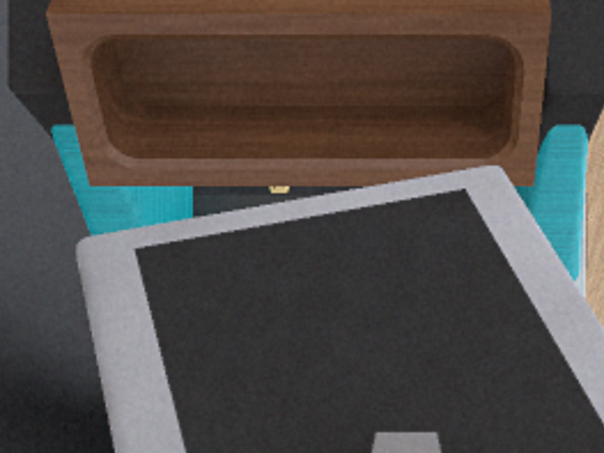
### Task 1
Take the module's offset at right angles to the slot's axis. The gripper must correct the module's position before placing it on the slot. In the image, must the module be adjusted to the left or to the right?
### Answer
To the left
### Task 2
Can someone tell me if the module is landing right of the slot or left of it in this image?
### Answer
It's landing right of it.
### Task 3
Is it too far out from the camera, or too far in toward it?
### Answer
Too far out from the camera, 2.6 mm.
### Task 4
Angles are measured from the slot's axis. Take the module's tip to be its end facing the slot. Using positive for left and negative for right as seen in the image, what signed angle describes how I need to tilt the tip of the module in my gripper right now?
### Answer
-17°
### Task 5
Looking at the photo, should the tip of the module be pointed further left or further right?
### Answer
It should be pointed further right.
